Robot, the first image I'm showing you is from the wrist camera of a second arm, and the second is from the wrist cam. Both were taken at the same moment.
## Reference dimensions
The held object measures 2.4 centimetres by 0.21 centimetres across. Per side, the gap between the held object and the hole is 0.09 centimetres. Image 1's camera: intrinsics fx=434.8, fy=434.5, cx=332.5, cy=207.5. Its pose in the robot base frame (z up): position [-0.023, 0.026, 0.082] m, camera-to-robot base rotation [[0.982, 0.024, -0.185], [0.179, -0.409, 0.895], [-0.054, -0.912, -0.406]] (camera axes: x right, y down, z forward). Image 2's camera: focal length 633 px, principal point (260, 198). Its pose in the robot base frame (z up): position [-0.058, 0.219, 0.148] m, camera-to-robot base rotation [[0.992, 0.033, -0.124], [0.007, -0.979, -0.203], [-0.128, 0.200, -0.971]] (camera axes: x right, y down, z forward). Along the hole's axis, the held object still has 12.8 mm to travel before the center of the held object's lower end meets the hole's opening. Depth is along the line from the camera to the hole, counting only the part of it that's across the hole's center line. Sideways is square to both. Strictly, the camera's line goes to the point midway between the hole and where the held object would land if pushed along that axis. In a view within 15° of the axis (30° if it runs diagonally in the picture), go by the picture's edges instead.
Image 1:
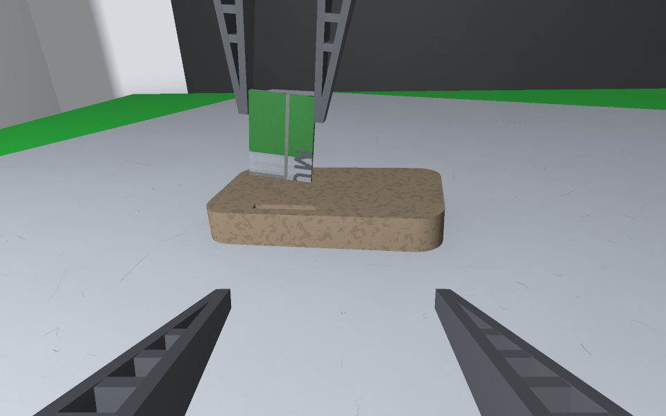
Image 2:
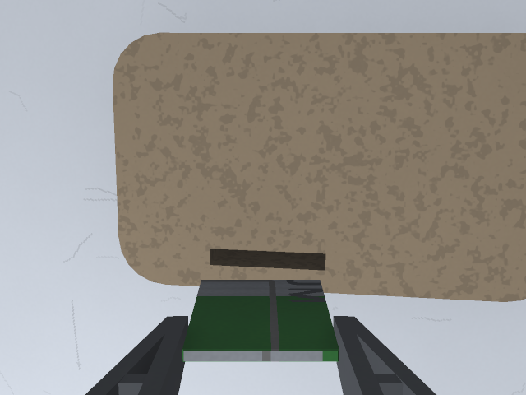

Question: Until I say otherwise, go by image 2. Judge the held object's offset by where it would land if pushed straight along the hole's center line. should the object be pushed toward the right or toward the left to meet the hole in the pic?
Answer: toward the left

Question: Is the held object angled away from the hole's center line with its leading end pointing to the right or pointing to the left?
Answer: left

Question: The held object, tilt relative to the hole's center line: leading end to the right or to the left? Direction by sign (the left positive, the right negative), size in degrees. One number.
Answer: +7.0

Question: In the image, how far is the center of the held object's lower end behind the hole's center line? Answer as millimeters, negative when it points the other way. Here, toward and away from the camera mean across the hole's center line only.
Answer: +1
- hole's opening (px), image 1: (284, 207)
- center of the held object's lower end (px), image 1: (280, 177)
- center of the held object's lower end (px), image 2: (260, 284)
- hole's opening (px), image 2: (267, 259)
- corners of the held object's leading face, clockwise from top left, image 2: (201, 279), (320, 279), (319, 289), (201, 289)
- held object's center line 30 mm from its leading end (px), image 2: (260, 350)
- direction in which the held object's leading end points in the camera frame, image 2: [0.00, -0.21, 0.98]
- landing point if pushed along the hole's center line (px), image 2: (268, 265)
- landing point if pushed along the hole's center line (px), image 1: (284, 208)
